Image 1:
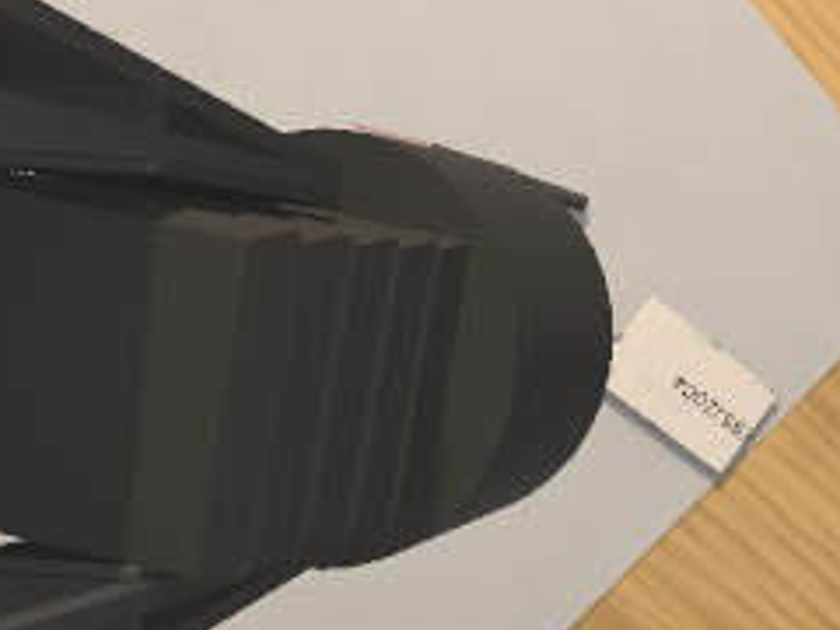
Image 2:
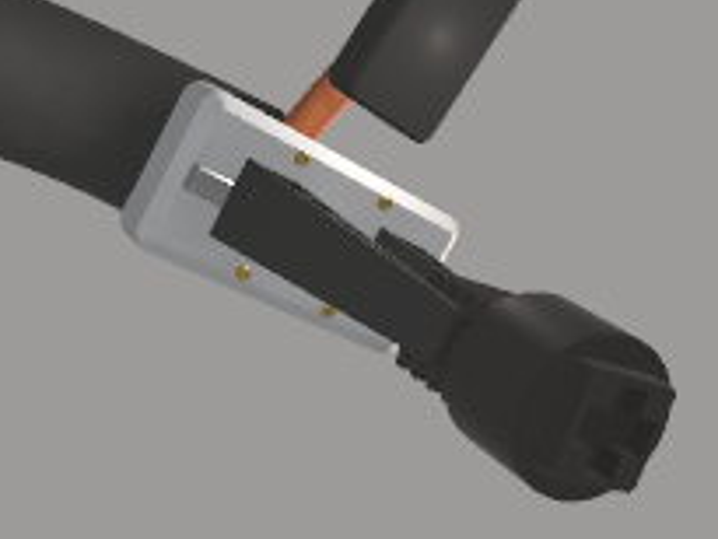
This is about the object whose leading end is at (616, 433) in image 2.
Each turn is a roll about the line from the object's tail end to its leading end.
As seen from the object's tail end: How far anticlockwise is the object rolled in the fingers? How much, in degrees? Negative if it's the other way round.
-8
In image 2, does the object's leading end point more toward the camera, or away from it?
toward
